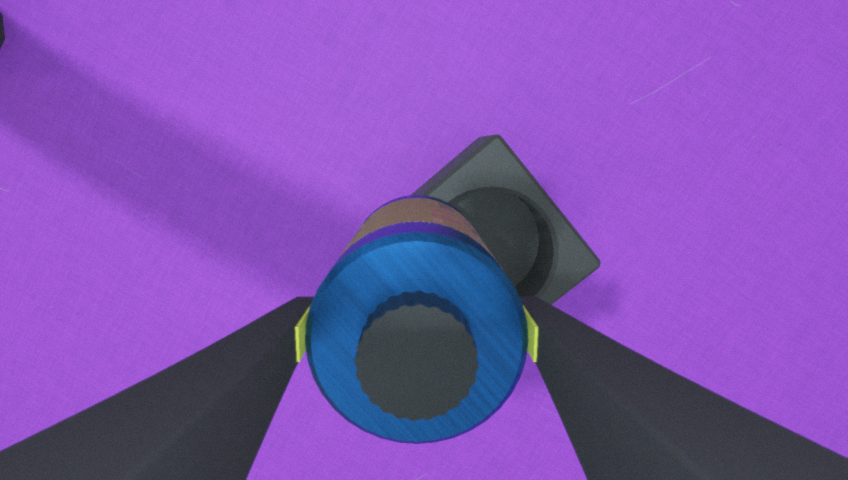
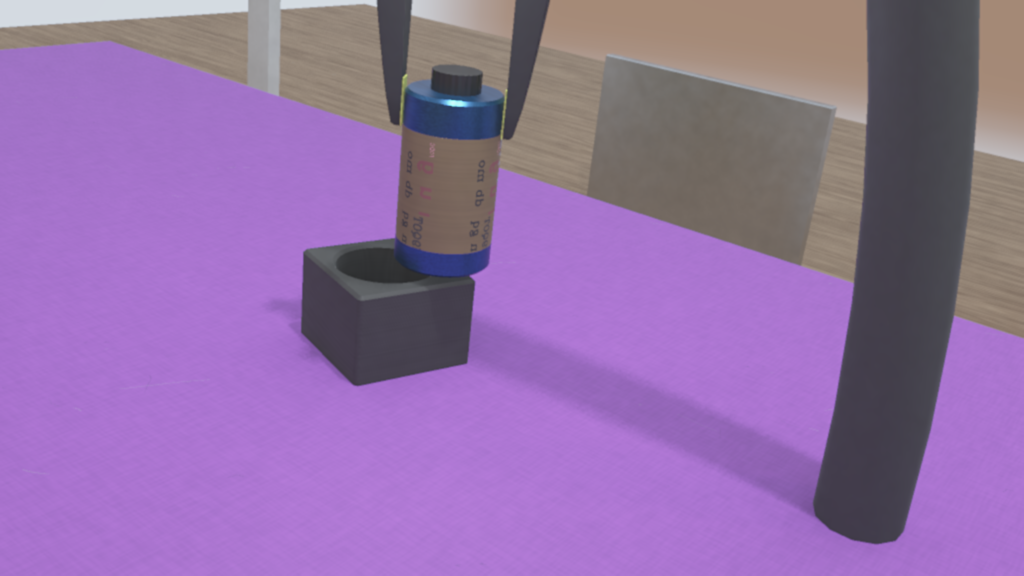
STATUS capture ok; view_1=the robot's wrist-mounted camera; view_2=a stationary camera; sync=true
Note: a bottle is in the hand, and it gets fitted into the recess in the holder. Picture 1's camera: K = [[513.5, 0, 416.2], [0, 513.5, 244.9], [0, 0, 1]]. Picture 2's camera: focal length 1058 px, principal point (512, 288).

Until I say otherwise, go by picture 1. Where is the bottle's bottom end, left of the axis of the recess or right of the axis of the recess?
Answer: Left
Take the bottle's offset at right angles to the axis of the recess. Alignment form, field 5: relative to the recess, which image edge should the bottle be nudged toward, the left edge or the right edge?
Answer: Right edge
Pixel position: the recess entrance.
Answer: (490, 255)
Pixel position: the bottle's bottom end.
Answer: (416, 258)
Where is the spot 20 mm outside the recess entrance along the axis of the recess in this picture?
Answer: (496, 264)
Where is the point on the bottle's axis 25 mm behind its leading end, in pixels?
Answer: (416, 270)
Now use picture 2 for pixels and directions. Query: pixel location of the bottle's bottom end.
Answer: (441, 260)
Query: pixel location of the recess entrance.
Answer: (385, 262)
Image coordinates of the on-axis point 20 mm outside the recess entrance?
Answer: (387, 233)
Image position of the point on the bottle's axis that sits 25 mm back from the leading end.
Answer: (444, 222)
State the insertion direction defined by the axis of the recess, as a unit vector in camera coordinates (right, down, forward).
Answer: [-0.10, 0.92, 0.39]
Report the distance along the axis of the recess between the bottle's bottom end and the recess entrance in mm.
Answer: 7 mm
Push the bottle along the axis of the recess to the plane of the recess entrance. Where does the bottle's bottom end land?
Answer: (440, 270)
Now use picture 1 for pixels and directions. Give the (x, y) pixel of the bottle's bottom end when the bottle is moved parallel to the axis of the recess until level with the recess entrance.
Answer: (416, 255)
